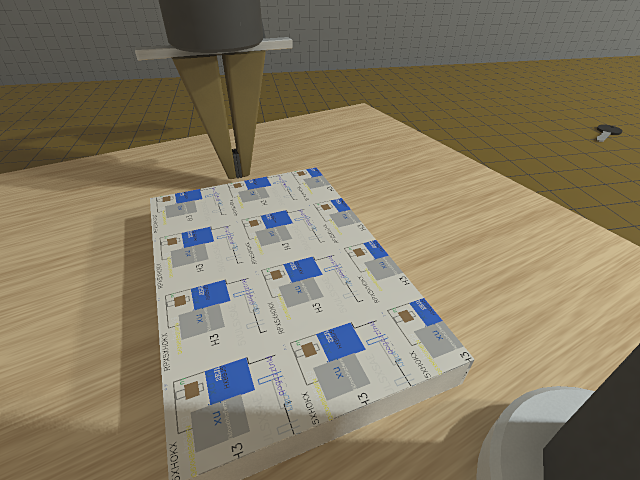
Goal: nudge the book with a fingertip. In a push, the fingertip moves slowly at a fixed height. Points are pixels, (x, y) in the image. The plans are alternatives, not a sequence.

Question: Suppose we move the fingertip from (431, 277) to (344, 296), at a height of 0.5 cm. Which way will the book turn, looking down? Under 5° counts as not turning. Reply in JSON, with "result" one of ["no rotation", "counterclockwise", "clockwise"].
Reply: {"result": "clockwise"}

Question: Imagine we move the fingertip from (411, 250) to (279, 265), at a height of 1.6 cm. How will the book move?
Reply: It slides along with almost no turn.

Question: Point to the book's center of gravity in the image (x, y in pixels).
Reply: (275, 272)
